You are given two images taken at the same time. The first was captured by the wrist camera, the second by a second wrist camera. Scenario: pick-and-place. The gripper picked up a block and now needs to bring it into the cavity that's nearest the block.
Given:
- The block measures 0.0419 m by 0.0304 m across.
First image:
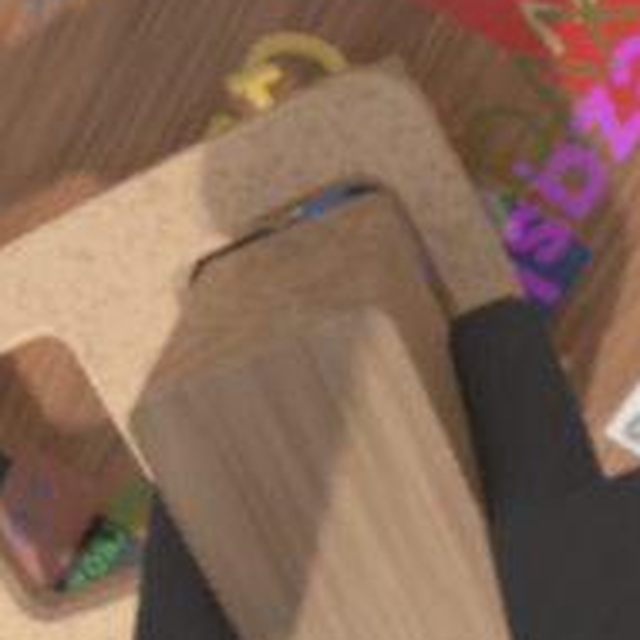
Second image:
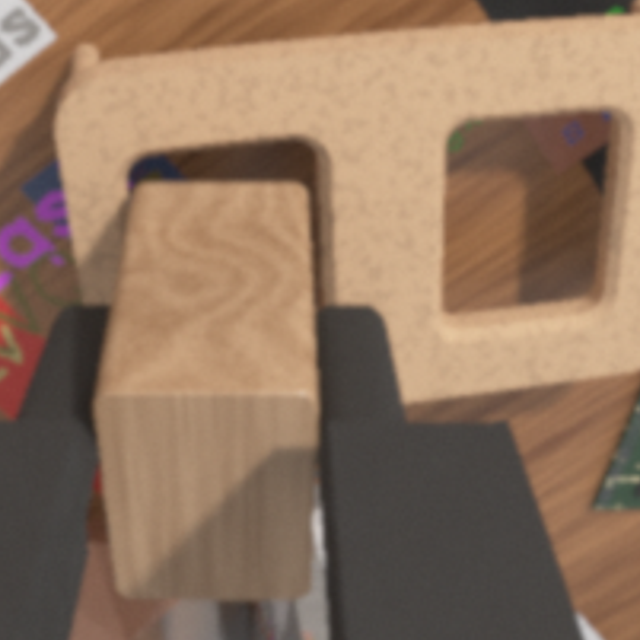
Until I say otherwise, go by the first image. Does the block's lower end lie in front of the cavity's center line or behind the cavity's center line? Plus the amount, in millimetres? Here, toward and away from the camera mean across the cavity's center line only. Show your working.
The first image: leading end at (347, 352), cavity at (343, 356)
The second image: leading end at (222, 282), cavity at (231, 263)
Let g be the gap along the axis, d the offset away from the first image's camera, and s the offset to the right in the first image
s ≈ 0.4 mm
In the first image it looks -0.8 mm out along the axis: 0.41 g + 0.91 d = -0.8
In the second image it looks 3.1 mm out along the axis: 0.54 g - 0.52 d - 0.66 s = 3.1
Solving: g = 3.8 mm, d = -2.6 mm
Final answer: in front, 2.6 mm
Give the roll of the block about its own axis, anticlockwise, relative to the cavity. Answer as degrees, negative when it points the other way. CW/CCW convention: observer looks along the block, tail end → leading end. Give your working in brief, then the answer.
Across its leading end, its midline runs from (255, 390) to (442, 313)
Matched to the cavity, that would run from (258, 395) to (440, 308)
So it's rolled about 3° clockwise
Final answer: -3
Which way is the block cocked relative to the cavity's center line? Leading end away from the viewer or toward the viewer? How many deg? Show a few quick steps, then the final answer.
If it were straight, the block would be seen about 24° from end-on
It's seen about 19° from end-on
Its tail end leans 24 - 19 = 5° toward the viewer, so its leading end points away from the viewer
Final answer: away, 5 degrees
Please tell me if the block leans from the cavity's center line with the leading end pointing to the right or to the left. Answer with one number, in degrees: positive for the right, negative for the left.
-5
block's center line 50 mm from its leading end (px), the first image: (334, 496)
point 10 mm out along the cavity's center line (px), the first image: (333, 382)
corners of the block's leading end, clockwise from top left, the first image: (195, 267), (384, 184), (495, 433), (313, 506)
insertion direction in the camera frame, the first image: [0.20, -0.32, 0.93]
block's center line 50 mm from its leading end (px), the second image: (211, 468)
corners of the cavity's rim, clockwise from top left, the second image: (122, 163), (320, 141), (327, 352), (151, 373)
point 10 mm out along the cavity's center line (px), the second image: (236, 293)
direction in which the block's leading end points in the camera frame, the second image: [0.00, -0.58, 0.81]
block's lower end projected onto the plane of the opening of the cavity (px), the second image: (220, 271)
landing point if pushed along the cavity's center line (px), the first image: (351, 343)
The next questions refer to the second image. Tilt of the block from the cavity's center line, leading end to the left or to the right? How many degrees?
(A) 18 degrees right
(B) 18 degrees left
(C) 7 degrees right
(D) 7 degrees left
C
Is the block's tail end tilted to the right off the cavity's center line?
no
